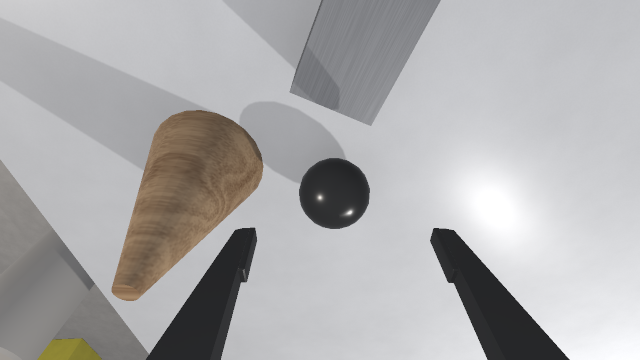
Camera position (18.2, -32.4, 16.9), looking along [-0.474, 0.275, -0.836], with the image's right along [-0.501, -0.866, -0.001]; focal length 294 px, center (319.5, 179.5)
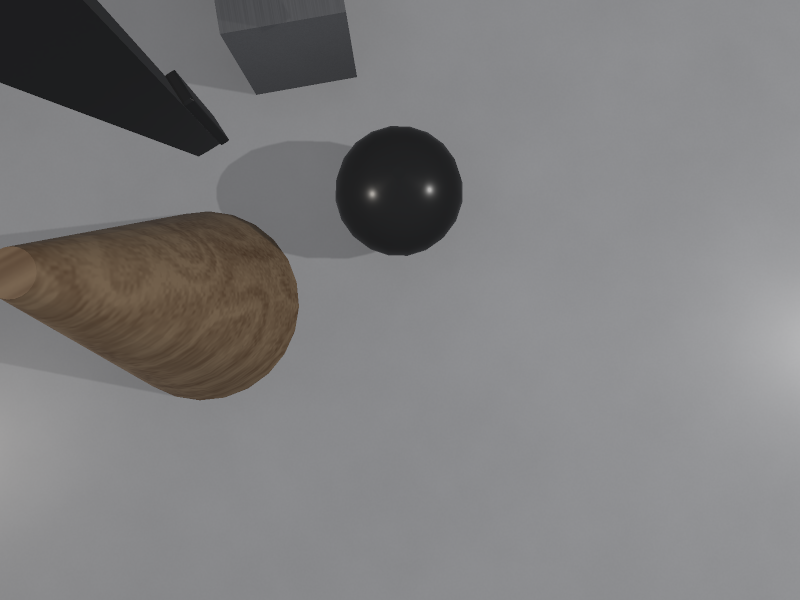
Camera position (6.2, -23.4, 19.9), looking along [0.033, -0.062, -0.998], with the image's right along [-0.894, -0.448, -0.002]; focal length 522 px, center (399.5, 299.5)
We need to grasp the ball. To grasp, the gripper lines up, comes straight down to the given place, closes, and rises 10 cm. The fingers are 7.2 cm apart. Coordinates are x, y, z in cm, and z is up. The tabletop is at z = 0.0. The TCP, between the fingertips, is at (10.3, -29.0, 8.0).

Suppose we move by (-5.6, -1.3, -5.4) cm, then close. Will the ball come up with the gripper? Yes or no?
No
